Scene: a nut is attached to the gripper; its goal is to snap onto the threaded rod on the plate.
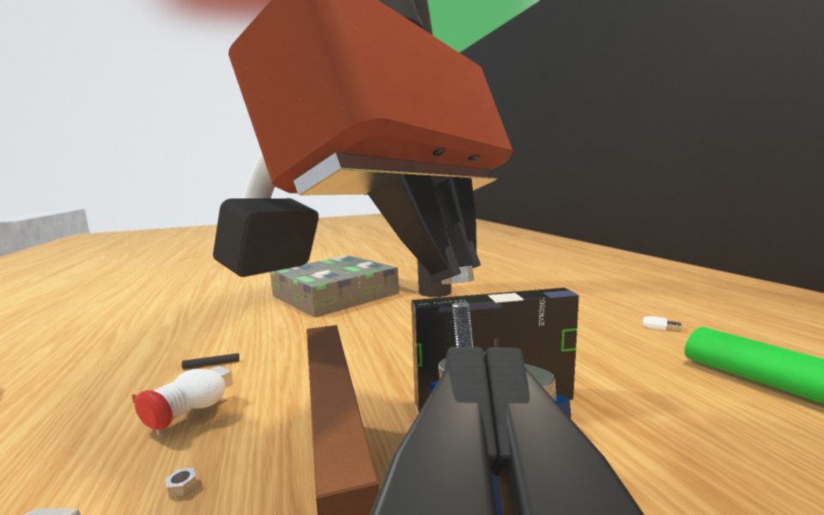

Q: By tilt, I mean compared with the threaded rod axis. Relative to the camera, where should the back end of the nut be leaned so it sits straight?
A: Toward the camera
